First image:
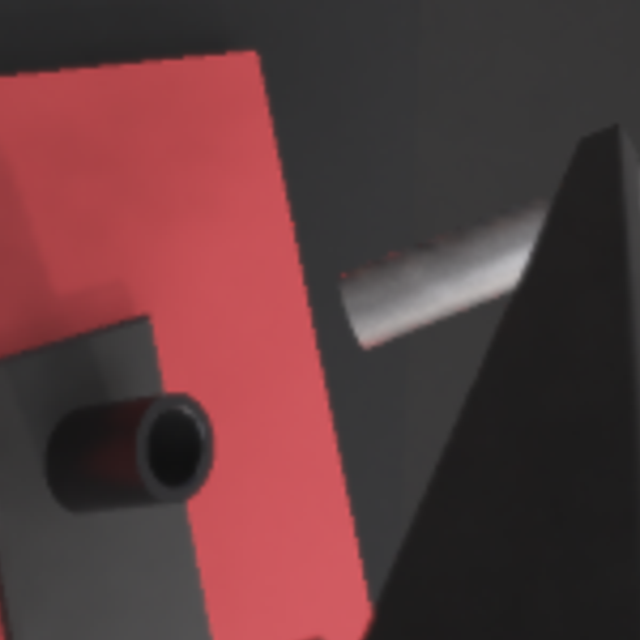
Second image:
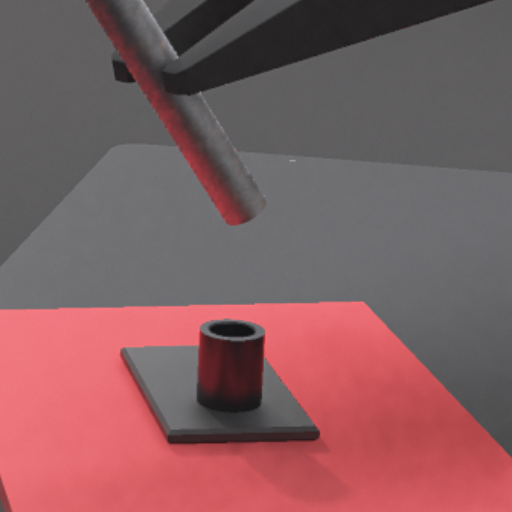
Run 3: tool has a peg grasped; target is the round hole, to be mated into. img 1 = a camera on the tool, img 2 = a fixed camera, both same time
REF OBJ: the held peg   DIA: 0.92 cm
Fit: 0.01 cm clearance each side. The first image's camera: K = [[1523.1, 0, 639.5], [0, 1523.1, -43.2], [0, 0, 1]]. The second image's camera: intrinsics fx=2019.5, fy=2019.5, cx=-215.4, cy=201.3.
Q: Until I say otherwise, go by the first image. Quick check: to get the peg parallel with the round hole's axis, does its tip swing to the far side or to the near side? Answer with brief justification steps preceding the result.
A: If it were straight, the peg would be seen about 51° from end-on
It's seen about 84° from end-on
Its tail end leans 84 - 51 = 33° to the far side, so its tip points to the near side
=> Far side
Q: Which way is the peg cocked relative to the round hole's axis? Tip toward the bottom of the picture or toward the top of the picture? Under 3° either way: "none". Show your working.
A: Tip at x=351, y=312
20 mm back along its center line: x=508, y=249
If it were straight, that would be at x=489, y=287
The difference has a component of 38.4 px toward the top of the picture
At about 8.63 px/mm, that's 38.4 / 8.63 = 4.4 mm
Its tail end leans asin(4.4 / 20) = 13° that way, so its tip points toward the bottom of the picture
=> Down
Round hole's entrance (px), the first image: x=176, y=447
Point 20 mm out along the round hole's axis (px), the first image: x=299, y=430
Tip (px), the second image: x=245, y=210
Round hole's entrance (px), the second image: x=232, y=329
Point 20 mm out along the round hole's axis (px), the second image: x=236, y=238
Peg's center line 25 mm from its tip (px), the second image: x=185, y=114
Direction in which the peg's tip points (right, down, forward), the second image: [0.55, 0.74, 0.38]
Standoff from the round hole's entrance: 29.8 mm
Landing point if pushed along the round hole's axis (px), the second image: x=238, y=350
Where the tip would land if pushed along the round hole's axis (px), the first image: x=168, y=344
